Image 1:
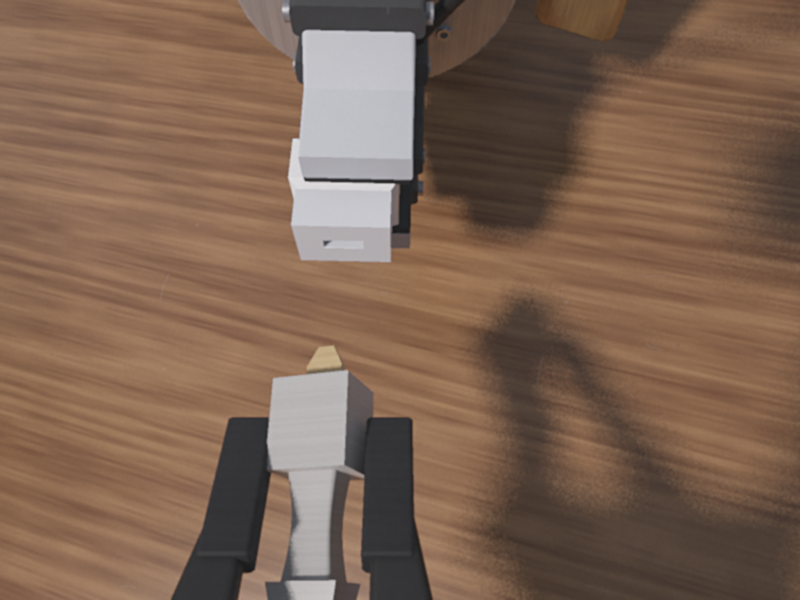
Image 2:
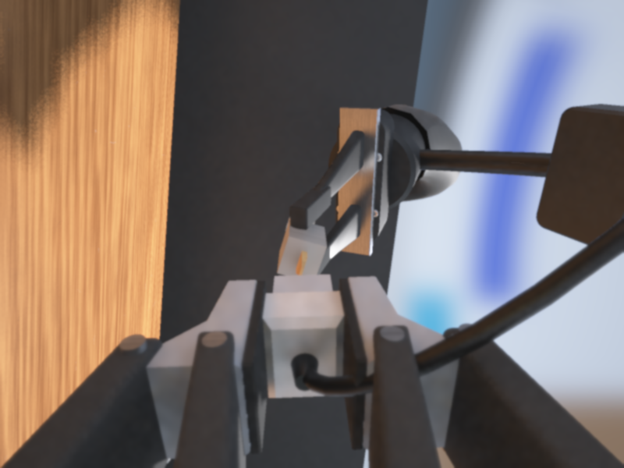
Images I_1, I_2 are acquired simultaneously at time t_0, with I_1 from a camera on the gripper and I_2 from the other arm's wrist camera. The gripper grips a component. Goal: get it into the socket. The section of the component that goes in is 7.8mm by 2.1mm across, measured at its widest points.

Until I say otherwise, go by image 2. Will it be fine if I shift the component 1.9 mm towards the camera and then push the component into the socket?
Not yet. Turn the component 18° clockwise, as seen from its rear end. Then make that move, and guide it straight in.
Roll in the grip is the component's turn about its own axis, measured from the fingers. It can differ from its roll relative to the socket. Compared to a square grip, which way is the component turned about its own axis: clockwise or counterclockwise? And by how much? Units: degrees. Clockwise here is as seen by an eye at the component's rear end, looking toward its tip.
18° counterclockwise
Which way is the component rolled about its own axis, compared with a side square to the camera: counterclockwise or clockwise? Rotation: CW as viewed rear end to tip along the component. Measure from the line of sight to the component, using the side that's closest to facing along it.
Counterclockwise
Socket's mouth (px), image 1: (343, 244)
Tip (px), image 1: (327, 347)
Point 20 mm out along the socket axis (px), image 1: (337, 325)
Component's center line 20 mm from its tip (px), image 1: (321, 440)
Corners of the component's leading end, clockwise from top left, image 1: (318, 347), (333, 345), (335, 347), (320, 348)
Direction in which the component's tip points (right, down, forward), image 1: [0.00, -0.90, 0.43]
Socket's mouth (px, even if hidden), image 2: (303, 307)
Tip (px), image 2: (301, 271)
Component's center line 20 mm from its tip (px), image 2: (301, 246)
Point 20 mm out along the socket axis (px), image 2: (302, 273)
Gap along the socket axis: 25.0 mm
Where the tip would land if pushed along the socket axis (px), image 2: (302, 312)
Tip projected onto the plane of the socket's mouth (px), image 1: (335, 244)
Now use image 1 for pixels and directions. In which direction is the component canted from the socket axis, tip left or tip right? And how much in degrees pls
1° left
